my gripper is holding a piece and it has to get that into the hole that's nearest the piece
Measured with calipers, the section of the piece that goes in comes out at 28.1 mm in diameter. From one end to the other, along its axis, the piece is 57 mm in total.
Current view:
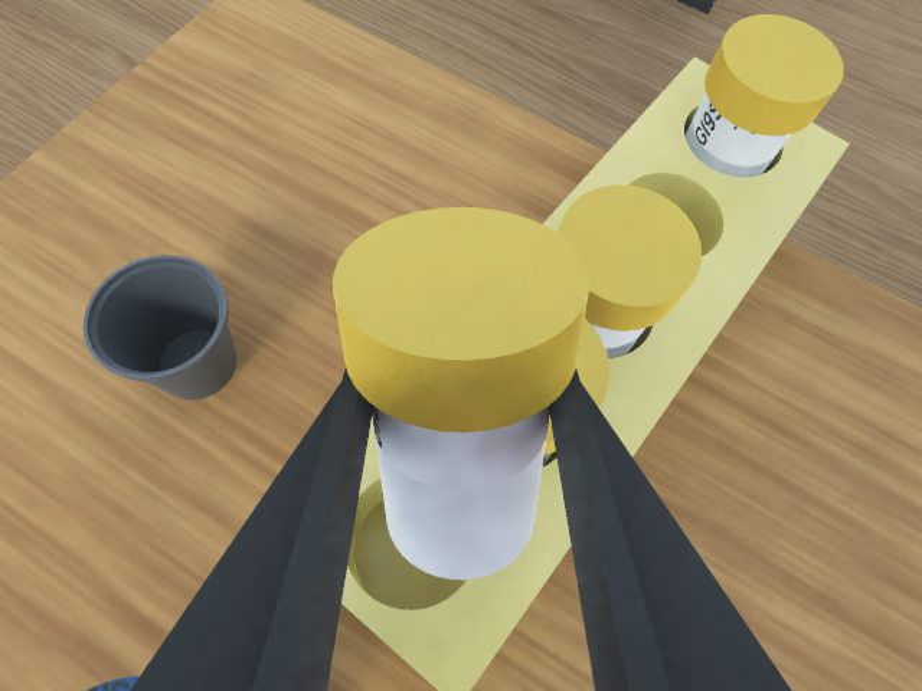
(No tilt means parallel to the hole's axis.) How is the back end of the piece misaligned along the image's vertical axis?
Tilted up

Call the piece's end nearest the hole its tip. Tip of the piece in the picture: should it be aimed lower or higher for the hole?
higher

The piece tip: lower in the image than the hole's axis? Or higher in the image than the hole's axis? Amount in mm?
0 mm

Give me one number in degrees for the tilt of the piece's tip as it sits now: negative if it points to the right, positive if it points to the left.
-2°

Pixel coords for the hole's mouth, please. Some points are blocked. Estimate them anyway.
[412, 536]

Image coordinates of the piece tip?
[460, 513]

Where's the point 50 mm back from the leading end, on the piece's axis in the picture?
[461, 310]

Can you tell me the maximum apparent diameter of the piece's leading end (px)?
132 px

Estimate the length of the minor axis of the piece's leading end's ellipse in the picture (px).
114 px

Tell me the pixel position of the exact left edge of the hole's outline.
[343, 536]

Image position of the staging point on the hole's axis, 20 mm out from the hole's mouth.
[410, 522]

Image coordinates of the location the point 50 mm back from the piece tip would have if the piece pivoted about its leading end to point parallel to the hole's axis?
[480, 441]

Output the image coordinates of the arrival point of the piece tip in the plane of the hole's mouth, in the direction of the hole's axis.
[454, 537]
